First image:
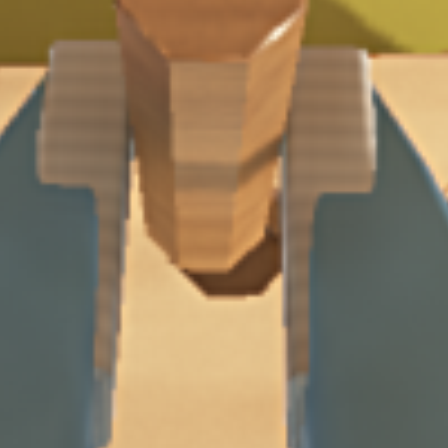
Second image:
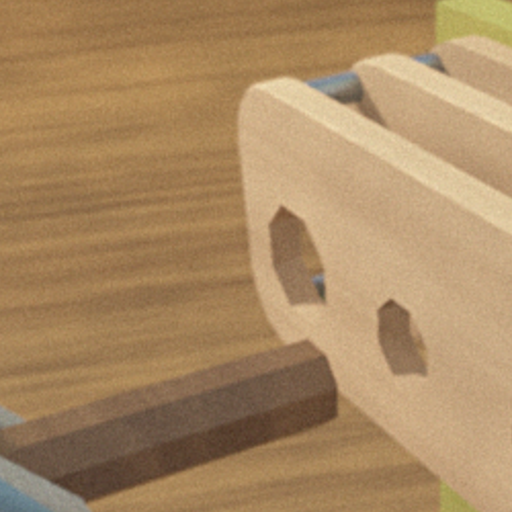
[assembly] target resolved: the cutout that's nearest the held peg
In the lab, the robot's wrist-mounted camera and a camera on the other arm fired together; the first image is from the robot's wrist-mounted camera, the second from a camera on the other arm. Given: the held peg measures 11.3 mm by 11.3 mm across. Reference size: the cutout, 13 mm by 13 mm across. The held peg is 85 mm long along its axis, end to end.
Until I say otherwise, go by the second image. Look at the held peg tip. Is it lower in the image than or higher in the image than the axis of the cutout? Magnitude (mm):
Lower, 0.9 mm
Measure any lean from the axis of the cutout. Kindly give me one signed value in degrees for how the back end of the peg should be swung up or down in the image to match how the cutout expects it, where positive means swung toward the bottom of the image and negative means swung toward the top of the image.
+2°
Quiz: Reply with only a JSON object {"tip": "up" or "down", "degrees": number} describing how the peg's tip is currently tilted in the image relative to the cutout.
{"tip": "down", "degrees": 2}
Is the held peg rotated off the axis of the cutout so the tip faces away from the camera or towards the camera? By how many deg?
Away, 1 degree
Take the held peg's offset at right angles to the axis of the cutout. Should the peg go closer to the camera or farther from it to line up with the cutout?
Farther
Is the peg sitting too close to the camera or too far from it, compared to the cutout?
Too close
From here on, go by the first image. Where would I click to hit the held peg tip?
[205, 210]
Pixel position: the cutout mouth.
[231, 232]
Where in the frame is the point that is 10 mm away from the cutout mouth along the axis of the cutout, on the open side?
[233, 211]
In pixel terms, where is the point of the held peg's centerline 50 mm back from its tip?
[208, 95]
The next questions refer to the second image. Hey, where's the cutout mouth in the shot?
[401, 345]
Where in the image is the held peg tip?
[318, 381]
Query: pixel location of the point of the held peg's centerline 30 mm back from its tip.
[109, 447]
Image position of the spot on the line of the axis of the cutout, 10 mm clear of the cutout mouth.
[341, 366]
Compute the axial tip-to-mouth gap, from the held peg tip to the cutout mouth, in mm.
15.3 mm
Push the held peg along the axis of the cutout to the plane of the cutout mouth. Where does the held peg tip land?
[412, 348]
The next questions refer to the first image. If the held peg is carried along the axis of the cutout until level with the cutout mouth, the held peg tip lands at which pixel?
[204, 241]
